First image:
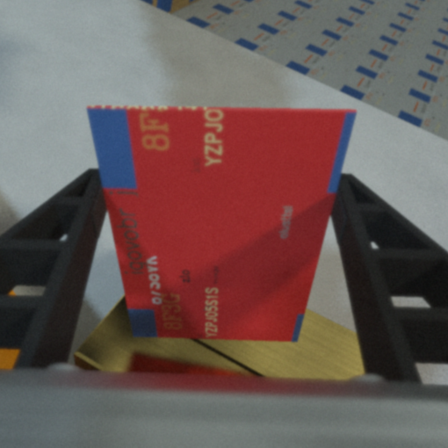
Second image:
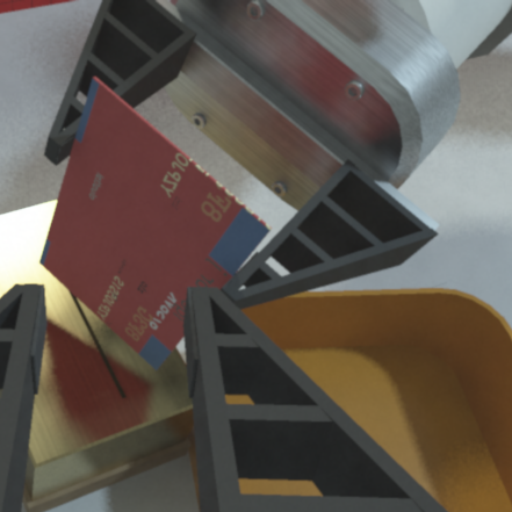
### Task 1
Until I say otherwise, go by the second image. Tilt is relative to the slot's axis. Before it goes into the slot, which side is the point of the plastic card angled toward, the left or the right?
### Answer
It's angled toward the left.
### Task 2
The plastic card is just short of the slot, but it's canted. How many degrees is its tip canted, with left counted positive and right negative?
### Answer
+7°
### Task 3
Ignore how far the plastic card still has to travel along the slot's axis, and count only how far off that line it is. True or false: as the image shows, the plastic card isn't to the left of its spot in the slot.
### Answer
True
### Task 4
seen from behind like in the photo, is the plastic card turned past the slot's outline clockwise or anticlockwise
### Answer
anticlockwise
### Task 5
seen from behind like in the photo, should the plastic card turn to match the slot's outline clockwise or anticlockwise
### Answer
clockwise
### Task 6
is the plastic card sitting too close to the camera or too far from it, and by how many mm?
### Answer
too far from the camera, 1 mm
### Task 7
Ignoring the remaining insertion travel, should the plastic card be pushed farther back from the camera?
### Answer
No.
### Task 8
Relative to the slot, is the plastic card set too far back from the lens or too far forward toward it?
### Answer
Too far back from the lens, 1 mm.
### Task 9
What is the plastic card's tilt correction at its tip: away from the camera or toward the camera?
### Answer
The tip needs 4° toward the camera.
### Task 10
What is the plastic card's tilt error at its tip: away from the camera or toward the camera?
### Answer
The tip is off by 4° away from the camera.
